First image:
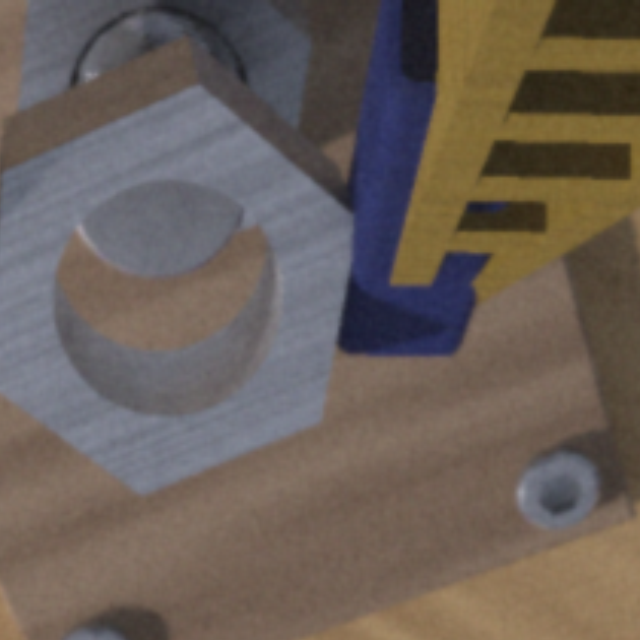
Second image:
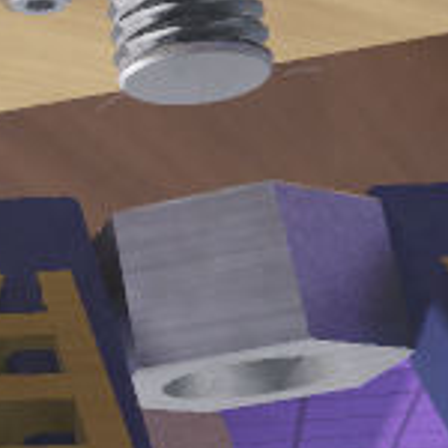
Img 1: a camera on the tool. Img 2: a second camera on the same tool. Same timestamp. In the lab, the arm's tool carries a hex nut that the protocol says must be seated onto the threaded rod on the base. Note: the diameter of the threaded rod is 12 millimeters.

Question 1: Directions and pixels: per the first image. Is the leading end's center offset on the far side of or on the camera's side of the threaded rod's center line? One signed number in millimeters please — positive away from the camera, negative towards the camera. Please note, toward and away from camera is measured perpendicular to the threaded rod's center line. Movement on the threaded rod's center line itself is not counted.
0.0
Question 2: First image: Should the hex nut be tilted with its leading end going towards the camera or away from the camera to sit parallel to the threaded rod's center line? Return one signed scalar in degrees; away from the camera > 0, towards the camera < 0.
0
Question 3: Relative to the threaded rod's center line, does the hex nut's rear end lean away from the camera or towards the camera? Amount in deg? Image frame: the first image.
0°
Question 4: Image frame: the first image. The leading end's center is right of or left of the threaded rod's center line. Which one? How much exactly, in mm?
0.2 mm right
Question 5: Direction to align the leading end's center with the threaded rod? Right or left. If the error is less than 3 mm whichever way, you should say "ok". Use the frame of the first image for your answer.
ok
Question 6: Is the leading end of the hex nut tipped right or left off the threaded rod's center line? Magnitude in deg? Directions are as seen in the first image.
3° left
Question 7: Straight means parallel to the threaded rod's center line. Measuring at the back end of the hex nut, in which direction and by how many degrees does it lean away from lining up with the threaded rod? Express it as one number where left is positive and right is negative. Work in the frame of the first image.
-3°
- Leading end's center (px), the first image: x=159, y=241
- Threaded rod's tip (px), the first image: x=157, y=185
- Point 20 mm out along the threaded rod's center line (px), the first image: x=154, y=295
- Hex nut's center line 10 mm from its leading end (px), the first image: x=167, y=301
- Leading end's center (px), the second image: x=222, y=227
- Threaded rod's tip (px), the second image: x=196, y=79
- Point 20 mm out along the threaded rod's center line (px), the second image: x=240, y=361
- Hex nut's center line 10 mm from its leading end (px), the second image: x=254, y=375
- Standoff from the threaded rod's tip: 11.0 mm
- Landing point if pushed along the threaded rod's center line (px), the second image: x=198, y=79
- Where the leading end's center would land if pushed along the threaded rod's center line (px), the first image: x=160, y=185
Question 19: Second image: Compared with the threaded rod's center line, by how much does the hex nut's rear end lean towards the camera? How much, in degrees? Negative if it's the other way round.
-1
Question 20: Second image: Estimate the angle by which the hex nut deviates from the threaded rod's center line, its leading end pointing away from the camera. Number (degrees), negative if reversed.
-1
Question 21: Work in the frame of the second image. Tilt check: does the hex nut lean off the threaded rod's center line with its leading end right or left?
Left
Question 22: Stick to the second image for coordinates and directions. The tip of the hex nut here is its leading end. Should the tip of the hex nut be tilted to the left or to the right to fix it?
The tip should be tilted to the right.
